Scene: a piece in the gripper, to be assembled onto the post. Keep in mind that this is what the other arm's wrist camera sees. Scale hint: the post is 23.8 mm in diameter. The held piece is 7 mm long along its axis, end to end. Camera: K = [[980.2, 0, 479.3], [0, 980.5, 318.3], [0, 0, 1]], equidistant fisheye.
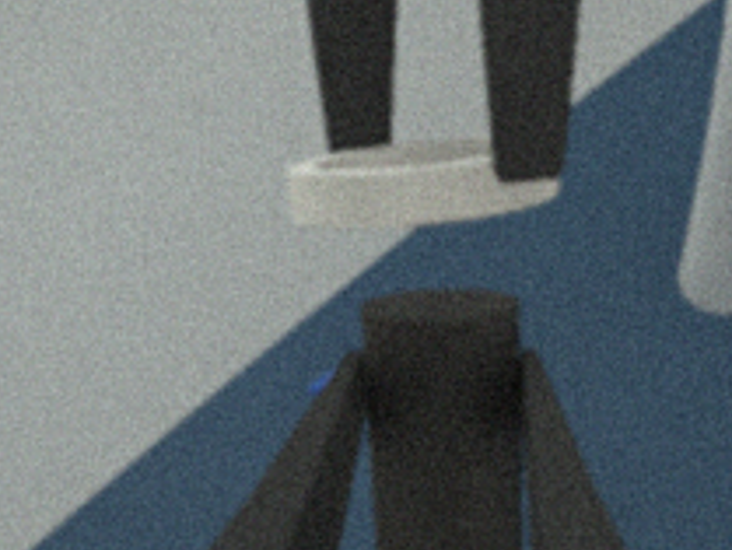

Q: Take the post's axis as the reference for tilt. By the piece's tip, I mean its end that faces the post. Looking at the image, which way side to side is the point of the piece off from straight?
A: Right
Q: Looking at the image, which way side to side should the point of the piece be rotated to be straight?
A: Left
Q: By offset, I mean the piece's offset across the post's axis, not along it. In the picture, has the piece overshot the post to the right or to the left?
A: It has overshot to the left.
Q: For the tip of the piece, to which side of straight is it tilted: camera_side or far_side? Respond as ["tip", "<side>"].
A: ["tip", "far_side"]
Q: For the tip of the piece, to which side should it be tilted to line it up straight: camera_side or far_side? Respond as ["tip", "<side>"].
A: ["tip", "camera_side"]
